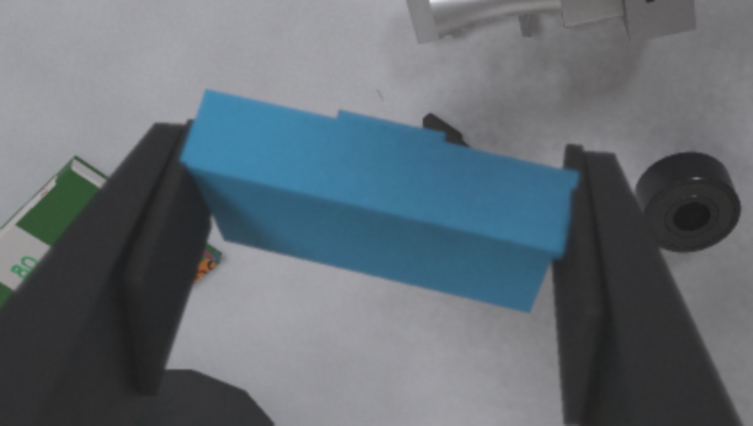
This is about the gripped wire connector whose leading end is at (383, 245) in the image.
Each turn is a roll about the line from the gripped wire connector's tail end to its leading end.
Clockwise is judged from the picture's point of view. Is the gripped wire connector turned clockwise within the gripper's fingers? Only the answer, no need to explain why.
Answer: Yes

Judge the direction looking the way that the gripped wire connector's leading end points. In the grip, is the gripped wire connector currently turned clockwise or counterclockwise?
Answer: Clockwise

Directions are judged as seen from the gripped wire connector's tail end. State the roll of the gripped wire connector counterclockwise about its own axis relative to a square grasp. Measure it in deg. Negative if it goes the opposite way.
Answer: -10

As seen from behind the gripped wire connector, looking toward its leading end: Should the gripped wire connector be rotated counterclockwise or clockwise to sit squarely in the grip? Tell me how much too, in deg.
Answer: 10° counterclockwise

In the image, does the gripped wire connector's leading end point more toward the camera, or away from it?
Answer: Away
